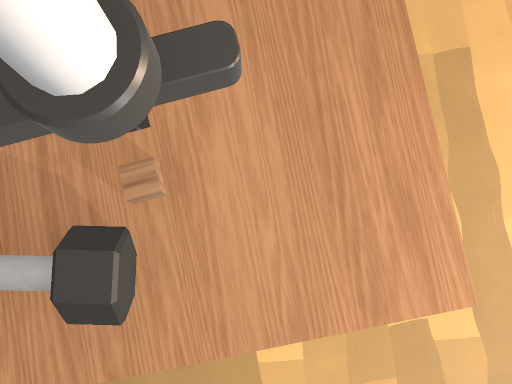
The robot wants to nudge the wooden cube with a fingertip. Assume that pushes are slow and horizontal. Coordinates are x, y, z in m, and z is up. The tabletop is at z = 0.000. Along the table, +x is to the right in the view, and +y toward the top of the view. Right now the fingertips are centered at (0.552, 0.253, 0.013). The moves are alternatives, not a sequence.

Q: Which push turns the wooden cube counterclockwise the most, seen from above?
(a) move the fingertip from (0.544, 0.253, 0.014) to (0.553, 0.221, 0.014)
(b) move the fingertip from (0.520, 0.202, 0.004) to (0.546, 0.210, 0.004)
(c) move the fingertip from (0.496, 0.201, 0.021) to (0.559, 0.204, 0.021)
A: (c)

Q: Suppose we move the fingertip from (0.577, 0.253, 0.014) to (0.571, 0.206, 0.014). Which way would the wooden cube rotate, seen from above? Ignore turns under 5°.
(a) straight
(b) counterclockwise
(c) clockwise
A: c

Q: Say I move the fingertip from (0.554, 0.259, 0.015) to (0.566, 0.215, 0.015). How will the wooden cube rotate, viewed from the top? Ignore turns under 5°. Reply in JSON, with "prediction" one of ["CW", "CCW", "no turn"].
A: {"prediction": "CW"}

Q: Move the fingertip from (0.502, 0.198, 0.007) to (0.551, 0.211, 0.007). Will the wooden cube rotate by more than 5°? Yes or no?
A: No

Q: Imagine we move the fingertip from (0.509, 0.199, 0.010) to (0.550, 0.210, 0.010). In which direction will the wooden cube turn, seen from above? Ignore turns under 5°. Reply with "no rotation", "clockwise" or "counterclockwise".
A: no rotation
